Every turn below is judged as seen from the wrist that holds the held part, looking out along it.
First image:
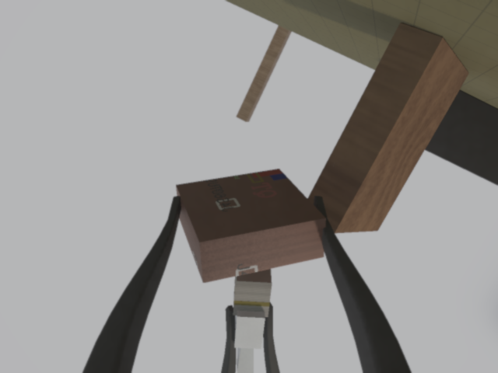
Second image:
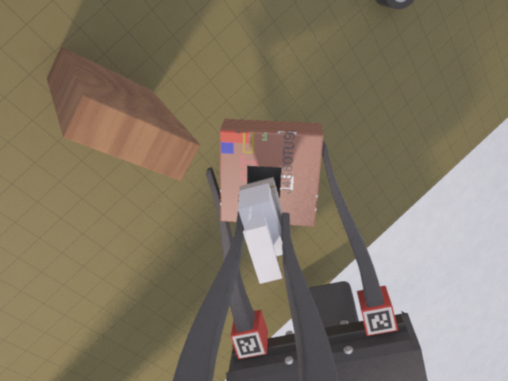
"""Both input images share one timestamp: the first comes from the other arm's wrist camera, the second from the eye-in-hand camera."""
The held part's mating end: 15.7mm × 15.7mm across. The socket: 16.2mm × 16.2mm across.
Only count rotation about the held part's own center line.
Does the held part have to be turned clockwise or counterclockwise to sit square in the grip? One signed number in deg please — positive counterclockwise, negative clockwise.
-17.6
